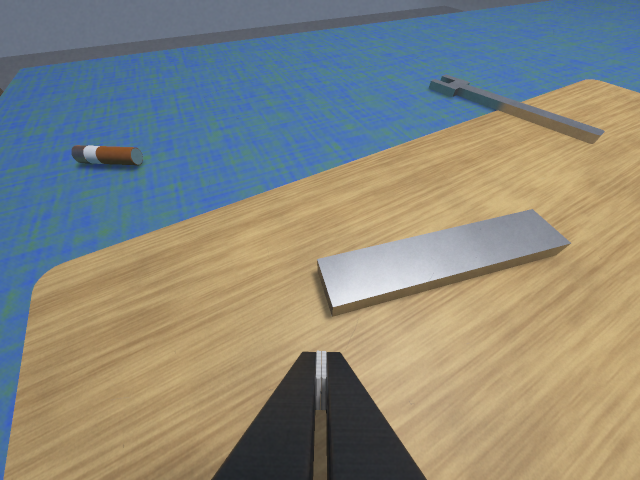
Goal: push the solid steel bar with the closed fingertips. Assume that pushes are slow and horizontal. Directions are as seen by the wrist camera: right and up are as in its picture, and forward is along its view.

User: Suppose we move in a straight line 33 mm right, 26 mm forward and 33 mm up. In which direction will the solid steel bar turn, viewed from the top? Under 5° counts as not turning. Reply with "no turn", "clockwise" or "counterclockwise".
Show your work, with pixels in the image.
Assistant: The push goes from (321, 365) to (382, 281).
In the image, it goes mostly up.
The center of mass is at (443, 257).
The push's line passes left of the center of mass.
Pushing up, left of the center of mass, turns it clockwise.
Answer: clockwise
